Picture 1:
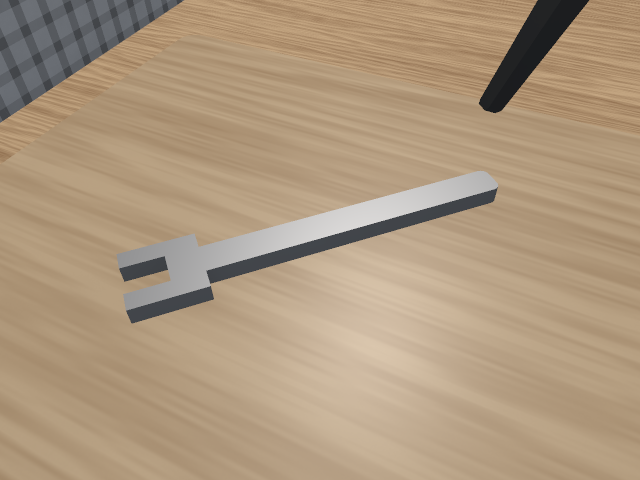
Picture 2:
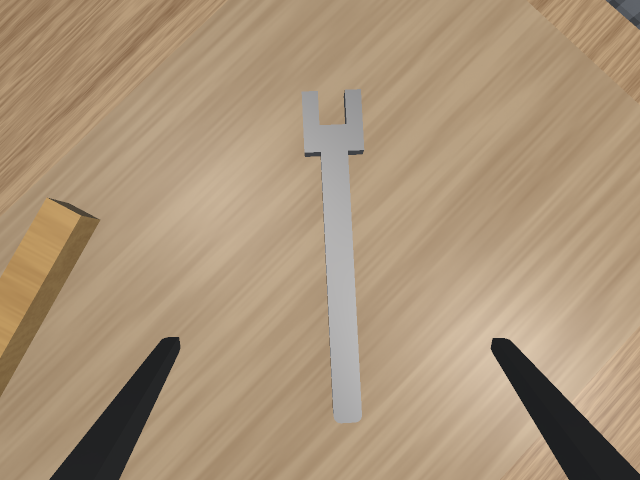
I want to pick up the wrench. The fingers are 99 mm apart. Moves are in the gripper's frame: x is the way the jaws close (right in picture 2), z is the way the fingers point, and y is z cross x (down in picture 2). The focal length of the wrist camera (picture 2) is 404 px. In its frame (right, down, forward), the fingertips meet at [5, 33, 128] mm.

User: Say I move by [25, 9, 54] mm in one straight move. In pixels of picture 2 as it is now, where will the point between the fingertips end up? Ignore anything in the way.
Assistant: [386, 288]

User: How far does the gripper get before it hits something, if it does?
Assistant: All the way
